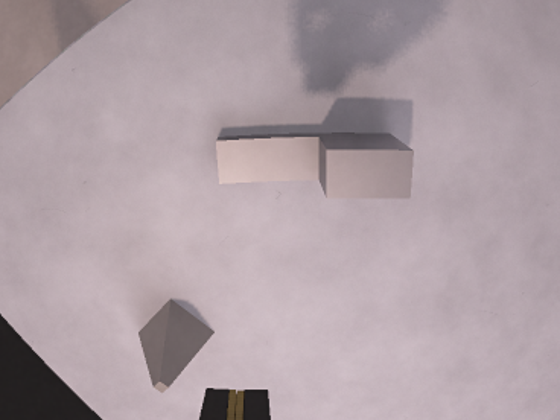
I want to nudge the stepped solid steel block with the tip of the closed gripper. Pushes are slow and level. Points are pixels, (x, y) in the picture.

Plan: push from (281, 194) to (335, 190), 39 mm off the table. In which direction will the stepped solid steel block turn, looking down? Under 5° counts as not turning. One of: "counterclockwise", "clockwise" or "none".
counterclockwise
